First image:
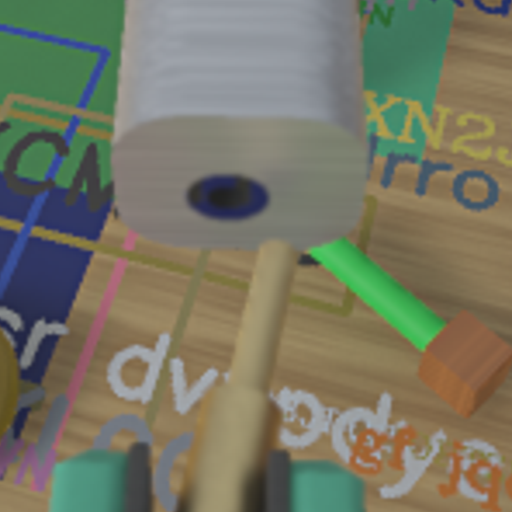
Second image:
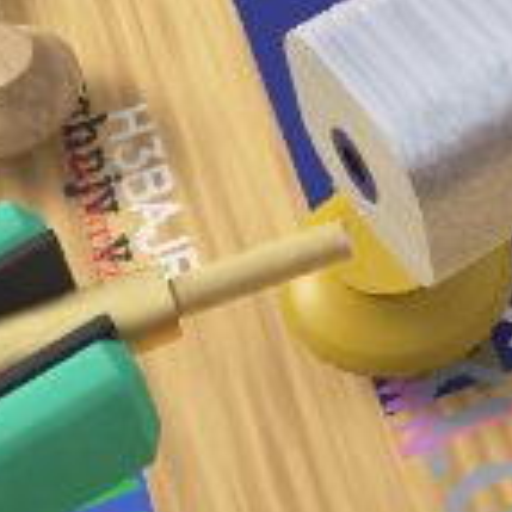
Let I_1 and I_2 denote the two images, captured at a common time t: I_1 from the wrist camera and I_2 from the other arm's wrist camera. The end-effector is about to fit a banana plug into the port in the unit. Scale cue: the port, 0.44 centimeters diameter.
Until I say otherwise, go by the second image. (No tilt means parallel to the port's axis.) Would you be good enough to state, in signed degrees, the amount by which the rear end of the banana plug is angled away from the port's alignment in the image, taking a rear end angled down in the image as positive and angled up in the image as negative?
-11.5°
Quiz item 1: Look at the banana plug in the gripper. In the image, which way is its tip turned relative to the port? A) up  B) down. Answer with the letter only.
B
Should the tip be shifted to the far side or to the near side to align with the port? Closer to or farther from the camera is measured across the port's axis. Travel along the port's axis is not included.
far side
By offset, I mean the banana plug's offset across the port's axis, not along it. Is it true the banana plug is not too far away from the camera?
Yes
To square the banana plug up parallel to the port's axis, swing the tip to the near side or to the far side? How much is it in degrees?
far side, 3.5°
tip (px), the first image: (280, 248)
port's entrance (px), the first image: (227, 197)
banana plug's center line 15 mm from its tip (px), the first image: (250, 379)
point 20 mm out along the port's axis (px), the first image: (223, 382)
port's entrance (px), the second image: (354, 164)
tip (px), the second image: (349, 237)
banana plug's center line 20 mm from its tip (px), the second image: (149, 307)
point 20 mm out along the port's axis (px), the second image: (175, 269)
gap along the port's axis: 4.3 mm
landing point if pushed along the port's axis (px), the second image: (386, 214)
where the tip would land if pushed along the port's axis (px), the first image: (279, 212)
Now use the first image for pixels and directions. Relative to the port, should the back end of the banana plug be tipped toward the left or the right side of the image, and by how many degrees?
Toward the right side, 11.2 degrees
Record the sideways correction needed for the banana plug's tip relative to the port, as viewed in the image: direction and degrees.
Left, 11.2°
